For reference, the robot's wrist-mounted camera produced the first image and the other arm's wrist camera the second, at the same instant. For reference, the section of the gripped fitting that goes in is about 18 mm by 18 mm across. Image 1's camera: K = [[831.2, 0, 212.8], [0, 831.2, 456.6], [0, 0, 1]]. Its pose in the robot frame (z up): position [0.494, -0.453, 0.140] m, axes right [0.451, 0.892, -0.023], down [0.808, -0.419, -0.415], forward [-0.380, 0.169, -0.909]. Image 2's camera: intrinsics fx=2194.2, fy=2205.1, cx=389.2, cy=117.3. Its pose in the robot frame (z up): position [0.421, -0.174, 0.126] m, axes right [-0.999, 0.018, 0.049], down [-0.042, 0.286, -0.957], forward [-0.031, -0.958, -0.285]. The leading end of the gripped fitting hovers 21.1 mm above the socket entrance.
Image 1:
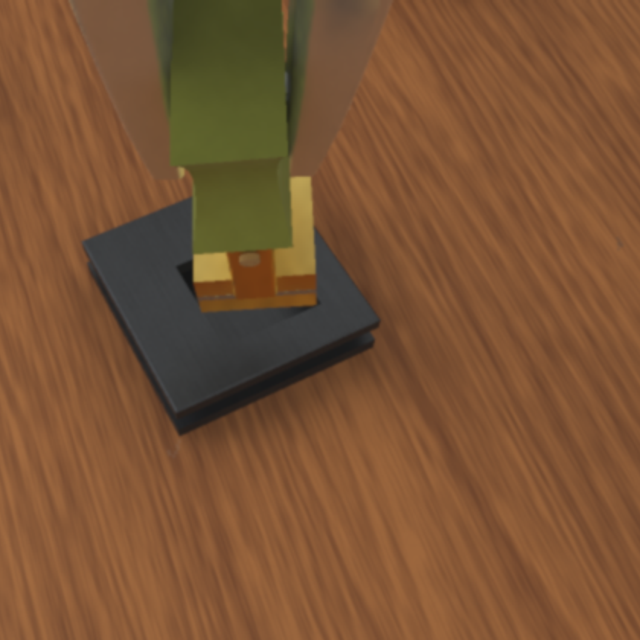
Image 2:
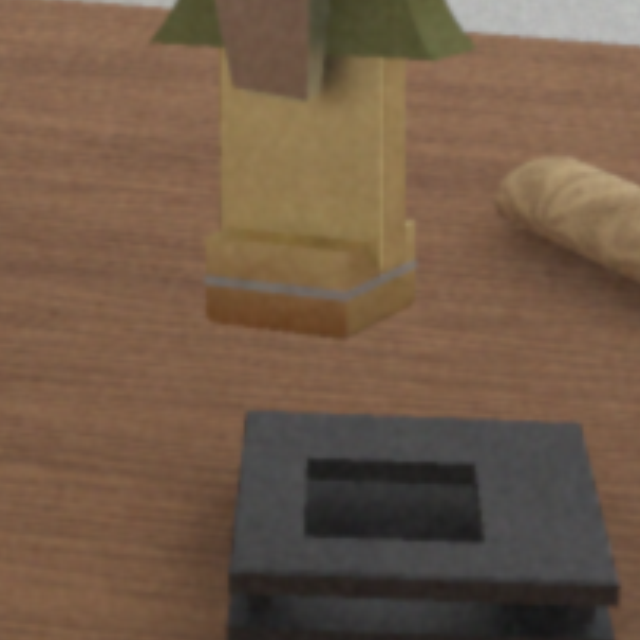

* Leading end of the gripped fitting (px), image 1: (257, 261)
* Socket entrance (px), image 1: (247, 284)
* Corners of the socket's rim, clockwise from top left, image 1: (175, 266), (269, 226), (321, 303), (223, 347)
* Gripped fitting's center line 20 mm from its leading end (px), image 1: (247, 183)
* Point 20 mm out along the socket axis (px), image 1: (249, 212)
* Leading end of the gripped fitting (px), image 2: (312, 314)
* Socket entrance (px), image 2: (392, 498)
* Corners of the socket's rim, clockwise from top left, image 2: (306, 457), (475, 463), (485, 543), (303, 536)
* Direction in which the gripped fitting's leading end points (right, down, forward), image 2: [0.00, 0.99, 0.16]
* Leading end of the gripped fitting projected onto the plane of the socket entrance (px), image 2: (305, 480)
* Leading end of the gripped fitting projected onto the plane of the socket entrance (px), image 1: (254, 333)

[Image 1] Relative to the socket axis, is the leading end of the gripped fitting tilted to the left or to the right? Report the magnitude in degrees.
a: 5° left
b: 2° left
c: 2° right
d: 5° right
d

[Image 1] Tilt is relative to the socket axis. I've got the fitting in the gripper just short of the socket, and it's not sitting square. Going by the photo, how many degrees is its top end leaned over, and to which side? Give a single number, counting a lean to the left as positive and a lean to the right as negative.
5°

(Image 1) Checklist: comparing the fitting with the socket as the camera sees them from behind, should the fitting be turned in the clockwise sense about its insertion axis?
No

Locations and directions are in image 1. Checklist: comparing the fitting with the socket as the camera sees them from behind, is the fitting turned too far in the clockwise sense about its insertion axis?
Yes

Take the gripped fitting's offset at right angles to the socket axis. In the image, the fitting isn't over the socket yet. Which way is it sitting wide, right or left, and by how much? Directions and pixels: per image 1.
Right, 2 mm

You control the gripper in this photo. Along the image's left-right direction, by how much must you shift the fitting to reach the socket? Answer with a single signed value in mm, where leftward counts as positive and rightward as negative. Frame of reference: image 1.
+2 mm

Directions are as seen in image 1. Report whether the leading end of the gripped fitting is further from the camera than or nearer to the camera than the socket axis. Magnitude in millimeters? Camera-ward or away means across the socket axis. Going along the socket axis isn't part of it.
Nearer, 11 mm

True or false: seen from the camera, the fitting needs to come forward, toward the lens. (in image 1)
False

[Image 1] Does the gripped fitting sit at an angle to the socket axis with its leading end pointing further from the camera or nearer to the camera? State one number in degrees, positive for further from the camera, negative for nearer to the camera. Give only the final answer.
6

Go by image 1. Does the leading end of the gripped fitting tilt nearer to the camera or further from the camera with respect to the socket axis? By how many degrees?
Further, 6°

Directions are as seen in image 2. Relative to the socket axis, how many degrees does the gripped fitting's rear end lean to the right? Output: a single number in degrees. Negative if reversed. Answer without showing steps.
-3

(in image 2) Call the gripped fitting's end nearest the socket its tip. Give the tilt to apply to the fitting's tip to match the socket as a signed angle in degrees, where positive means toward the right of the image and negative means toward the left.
-3°
